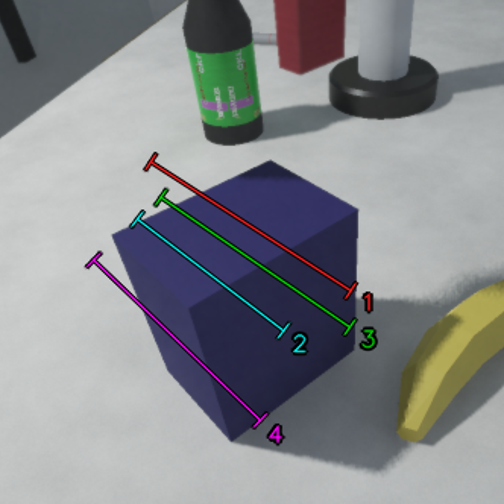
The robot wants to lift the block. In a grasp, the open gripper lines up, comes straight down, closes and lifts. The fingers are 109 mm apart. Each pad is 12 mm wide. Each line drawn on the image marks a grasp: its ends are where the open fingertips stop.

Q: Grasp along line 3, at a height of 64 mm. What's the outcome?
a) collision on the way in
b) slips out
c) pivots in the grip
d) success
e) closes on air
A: d
